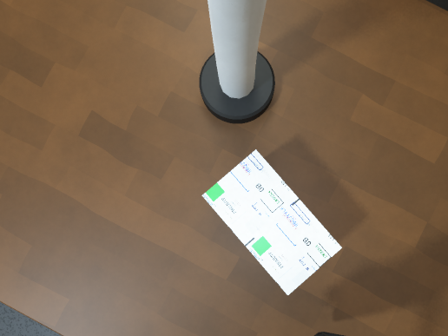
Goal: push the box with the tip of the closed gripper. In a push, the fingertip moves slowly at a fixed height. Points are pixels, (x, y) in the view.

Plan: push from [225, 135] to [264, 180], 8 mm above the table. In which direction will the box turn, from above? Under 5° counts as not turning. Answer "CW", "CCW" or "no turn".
CW
